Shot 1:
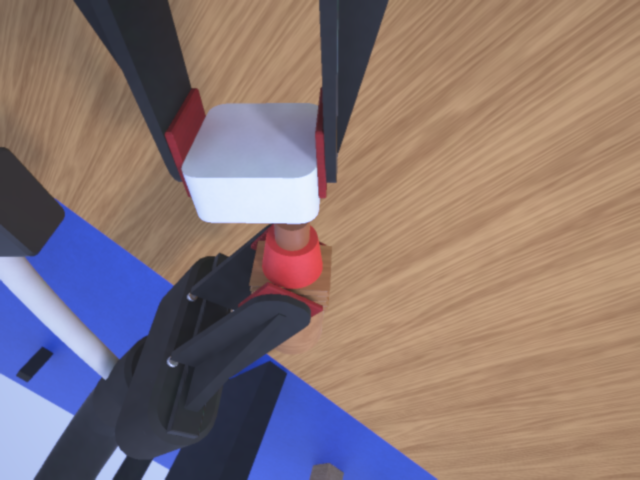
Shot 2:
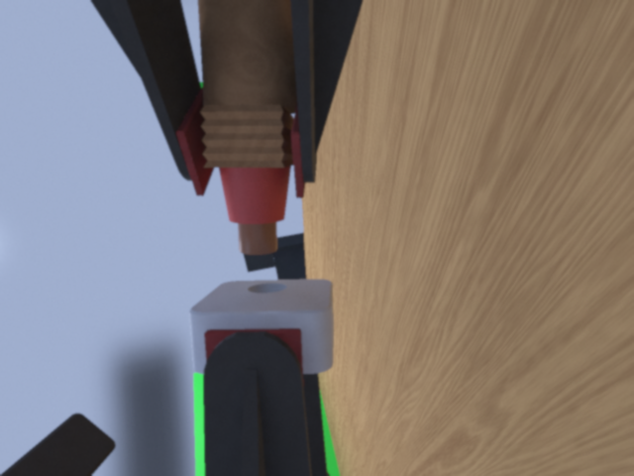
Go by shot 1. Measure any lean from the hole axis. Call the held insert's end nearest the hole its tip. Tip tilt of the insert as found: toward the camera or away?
As found, the tip is tilted 3° toward the camera.
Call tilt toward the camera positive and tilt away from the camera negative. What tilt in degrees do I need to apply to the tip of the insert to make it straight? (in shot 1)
-3°
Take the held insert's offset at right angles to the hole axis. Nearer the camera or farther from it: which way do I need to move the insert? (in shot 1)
Farther from it.
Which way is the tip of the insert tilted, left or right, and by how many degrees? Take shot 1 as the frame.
Right, 4 degrees
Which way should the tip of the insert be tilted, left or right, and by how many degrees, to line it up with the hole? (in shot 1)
Left, 4 degrees
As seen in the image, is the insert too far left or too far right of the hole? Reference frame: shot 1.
Too far right
